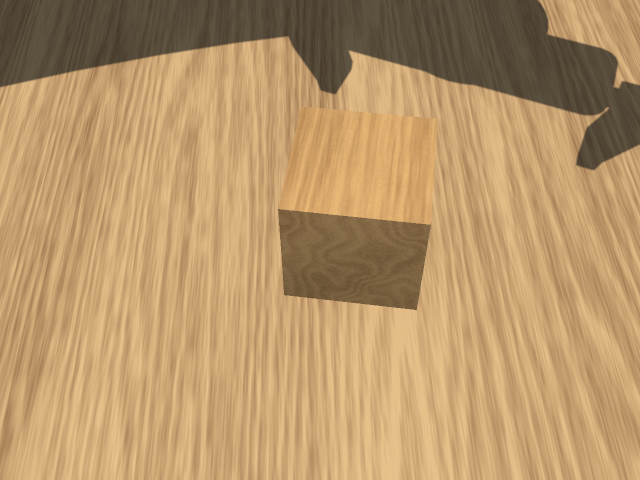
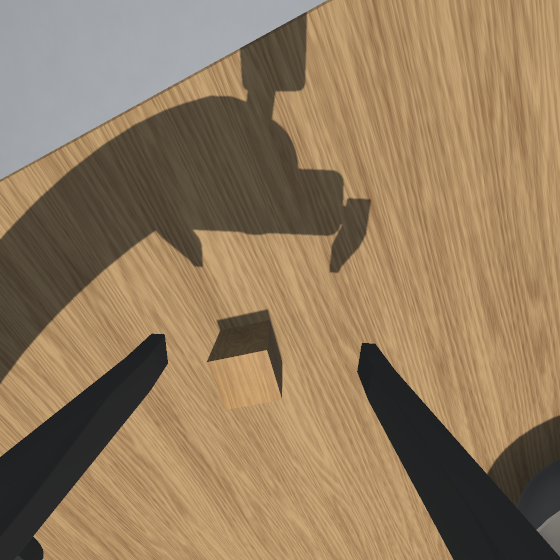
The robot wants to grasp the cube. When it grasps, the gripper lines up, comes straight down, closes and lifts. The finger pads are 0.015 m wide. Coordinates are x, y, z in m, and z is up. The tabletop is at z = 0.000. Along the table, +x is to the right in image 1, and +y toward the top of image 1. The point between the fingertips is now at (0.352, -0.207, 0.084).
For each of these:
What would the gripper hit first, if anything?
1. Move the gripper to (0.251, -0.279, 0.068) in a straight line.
Nothing
